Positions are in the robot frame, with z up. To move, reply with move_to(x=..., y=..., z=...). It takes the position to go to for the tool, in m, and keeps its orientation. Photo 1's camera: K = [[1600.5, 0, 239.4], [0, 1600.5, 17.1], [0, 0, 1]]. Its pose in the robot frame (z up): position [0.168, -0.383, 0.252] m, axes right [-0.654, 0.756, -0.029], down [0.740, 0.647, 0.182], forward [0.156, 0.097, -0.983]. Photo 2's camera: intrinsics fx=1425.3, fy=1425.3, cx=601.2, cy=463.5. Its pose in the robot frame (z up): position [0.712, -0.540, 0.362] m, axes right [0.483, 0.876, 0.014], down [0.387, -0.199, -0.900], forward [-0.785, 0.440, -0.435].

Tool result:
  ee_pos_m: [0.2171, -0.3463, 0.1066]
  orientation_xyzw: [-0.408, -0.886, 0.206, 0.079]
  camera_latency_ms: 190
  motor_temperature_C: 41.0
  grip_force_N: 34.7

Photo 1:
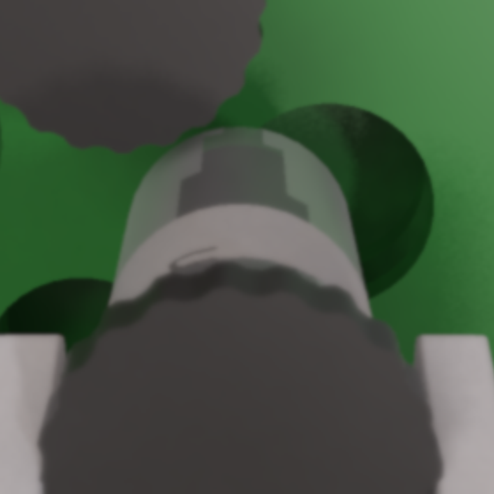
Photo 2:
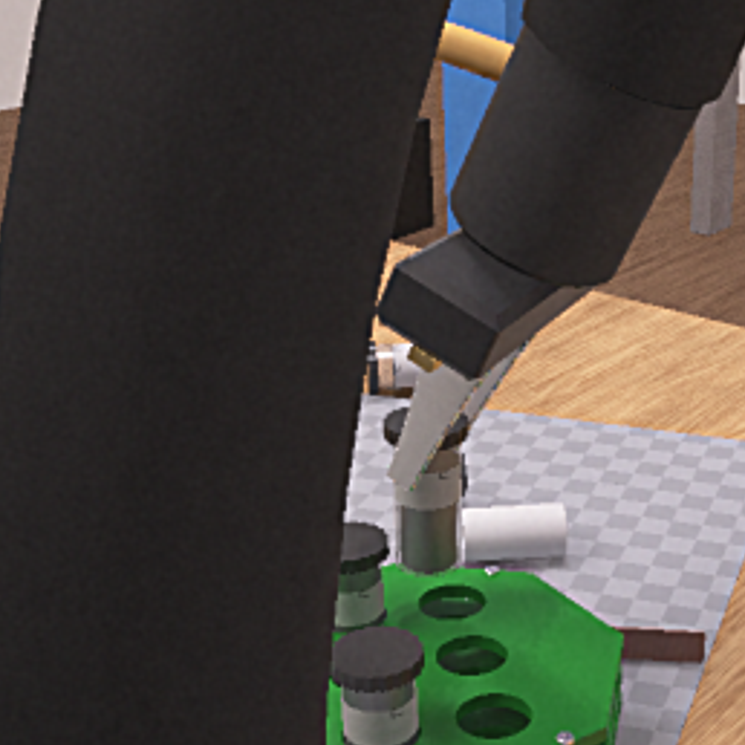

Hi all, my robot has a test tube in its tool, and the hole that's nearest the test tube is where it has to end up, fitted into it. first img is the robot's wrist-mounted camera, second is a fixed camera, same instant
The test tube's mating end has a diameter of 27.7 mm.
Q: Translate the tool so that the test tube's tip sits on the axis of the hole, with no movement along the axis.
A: move_to(x=0.2125, y=-0.3347, z=0.1066)
